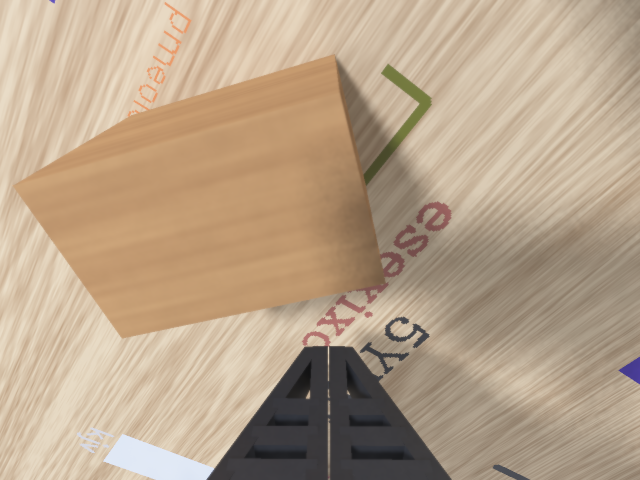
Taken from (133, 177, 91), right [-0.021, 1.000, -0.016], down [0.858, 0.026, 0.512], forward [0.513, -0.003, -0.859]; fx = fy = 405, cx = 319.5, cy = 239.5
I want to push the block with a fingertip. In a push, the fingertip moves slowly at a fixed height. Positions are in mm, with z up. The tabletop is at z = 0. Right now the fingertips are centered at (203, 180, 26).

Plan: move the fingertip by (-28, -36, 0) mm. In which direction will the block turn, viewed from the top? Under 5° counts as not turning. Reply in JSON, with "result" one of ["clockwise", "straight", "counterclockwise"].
{"result": "clockwise"}

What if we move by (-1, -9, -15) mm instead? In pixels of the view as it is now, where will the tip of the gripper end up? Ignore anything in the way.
(292, 310)

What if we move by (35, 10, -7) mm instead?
(358, 425)

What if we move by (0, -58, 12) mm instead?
(41, 396)

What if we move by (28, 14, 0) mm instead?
(378, 434)

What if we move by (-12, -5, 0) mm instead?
(307, 317)
